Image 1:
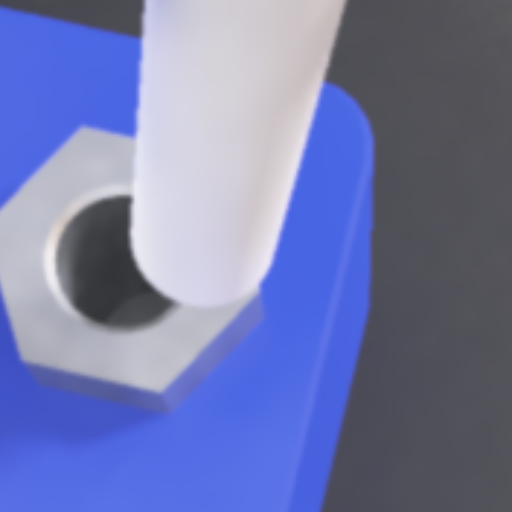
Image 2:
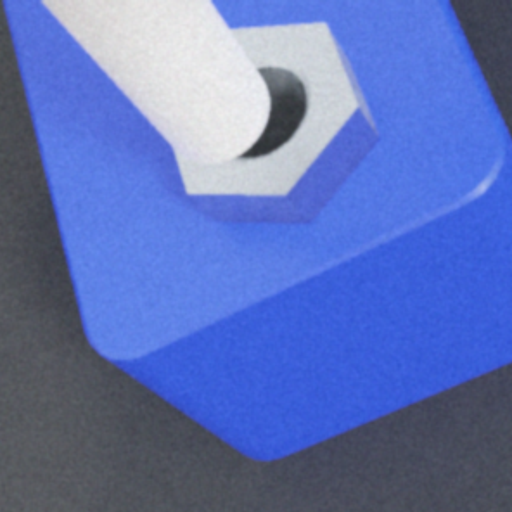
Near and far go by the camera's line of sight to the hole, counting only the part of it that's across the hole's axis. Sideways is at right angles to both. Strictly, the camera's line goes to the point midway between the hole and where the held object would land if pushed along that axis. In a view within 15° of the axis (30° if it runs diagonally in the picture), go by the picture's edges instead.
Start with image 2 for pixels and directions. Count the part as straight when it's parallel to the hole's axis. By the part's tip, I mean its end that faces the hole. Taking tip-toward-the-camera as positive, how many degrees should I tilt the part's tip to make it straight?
8 degrees
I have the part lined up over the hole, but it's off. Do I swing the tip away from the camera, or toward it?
Toward the camera.
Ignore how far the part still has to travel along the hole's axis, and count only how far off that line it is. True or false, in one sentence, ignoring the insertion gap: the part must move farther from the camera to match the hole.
True, it must move farther from the camera.
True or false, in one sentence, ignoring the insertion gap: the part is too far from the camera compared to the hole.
False, it is not too far from the camera.
